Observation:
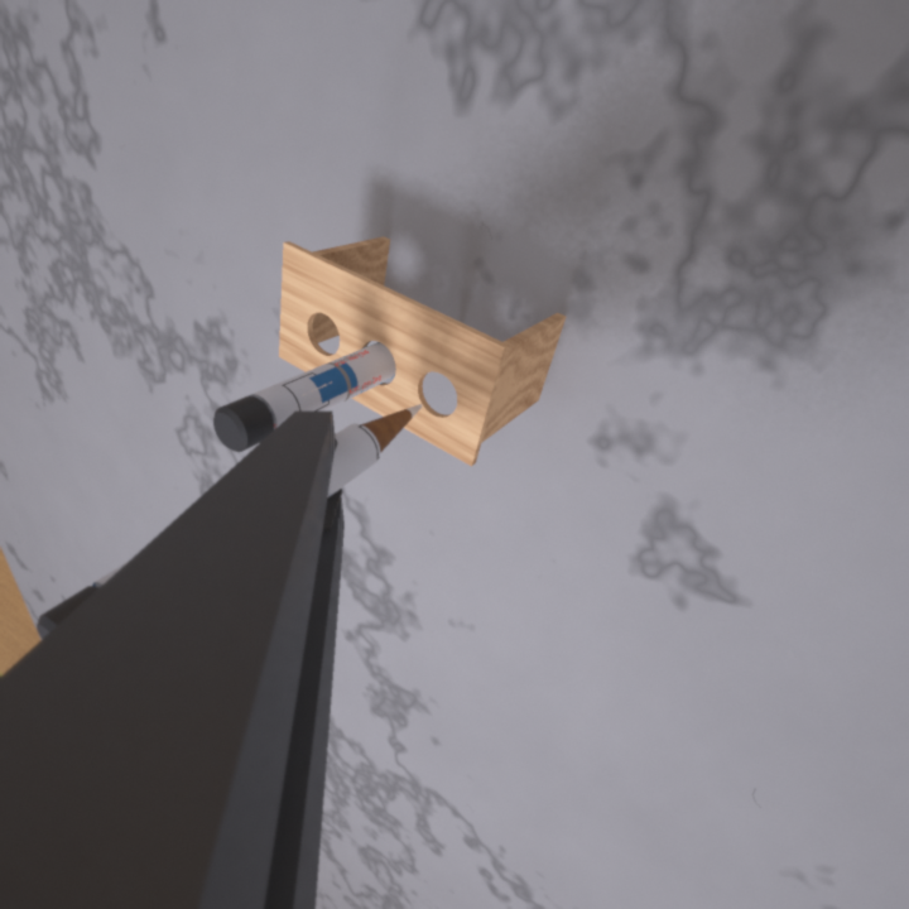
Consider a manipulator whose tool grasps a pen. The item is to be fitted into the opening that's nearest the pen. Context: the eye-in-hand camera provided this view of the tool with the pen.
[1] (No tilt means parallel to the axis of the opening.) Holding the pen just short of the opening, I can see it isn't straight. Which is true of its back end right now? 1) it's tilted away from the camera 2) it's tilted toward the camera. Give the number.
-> 1
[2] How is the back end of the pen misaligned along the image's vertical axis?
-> Tilted down
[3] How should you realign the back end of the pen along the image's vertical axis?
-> Tilt it up
